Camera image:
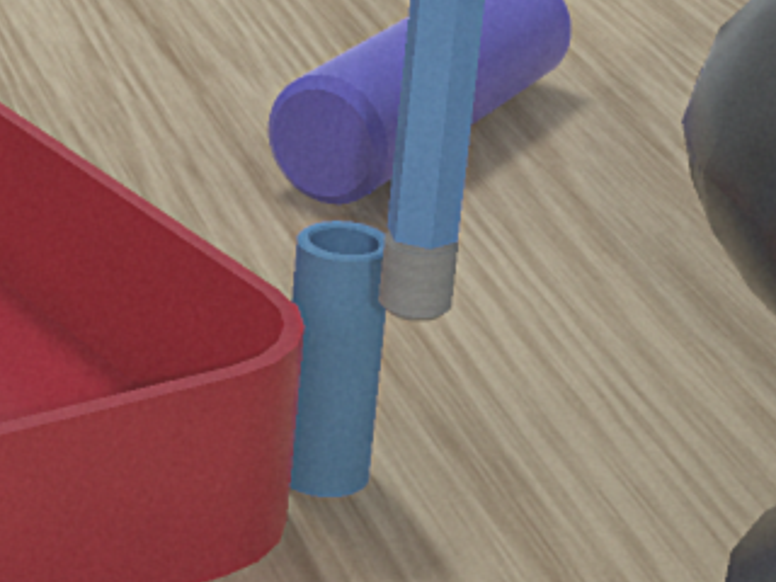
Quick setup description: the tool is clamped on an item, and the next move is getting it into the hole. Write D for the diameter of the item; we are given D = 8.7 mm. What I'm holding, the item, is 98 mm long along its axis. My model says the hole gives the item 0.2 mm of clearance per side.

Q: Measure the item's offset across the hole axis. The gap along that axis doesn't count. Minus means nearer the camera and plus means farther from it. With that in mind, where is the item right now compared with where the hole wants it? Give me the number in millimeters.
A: -33.1 mm
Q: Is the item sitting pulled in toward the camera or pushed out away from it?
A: Pulled in toward the camera, 33.1 mm.
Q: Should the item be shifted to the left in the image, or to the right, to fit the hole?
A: It should be shifted to the left.
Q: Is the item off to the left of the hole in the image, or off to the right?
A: It's off to the right.
